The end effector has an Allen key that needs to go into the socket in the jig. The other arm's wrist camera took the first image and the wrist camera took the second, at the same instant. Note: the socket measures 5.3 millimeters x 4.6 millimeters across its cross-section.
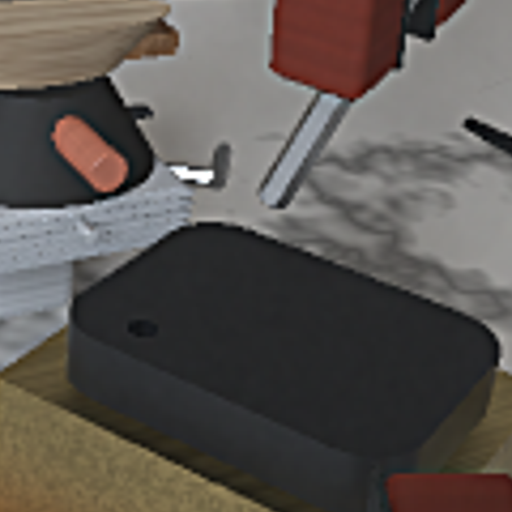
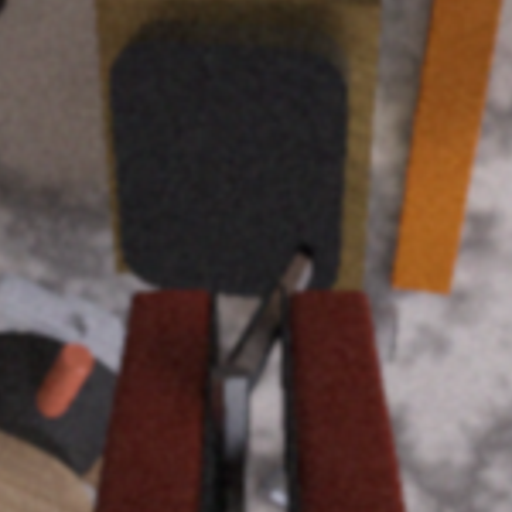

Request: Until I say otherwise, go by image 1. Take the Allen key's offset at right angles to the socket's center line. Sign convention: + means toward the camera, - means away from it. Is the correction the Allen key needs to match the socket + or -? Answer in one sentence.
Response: The correction is -.
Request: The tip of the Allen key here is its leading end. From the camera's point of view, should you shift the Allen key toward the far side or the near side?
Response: The far side
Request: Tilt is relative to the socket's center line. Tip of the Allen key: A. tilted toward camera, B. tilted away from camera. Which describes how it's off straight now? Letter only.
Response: B
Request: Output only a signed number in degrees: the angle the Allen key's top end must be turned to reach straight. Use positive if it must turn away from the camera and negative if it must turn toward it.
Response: 6
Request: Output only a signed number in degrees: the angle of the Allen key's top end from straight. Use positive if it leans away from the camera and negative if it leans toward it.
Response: -6
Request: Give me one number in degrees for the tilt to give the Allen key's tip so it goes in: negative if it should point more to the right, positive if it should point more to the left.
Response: -20°
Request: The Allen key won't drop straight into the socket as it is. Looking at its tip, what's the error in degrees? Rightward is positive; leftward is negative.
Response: -20°
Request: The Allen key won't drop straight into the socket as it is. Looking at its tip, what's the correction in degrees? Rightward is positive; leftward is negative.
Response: +20°
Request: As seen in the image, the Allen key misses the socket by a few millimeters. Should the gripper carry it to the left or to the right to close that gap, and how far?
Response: To the left, 15.6 mm
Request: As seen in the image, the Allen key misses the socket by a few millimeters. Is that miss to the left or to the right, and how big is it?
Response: To the right, 15.6 mm
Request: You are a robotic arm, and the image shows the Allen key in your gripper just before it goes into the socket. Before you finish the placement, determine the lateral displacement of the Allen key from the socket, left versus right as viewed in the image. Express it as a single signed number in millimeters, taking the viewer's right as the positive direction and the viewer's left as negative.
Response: +15.6 mm
